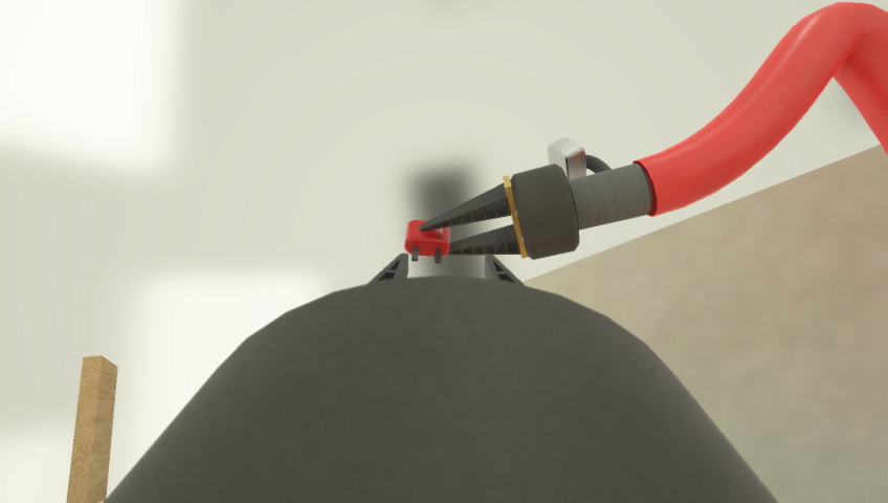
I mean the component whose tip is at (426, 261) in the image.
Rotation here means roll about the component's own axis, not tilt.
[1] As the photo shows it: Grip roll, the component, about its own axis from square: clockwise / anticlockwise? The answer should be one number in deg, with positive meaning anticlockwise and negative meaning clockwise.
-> -24
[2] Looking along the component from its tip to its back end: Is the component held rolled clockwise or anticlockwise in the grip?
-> clockwise
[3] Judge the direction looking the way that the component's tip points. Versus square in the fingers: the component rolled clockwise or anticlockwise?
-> anticlockwise
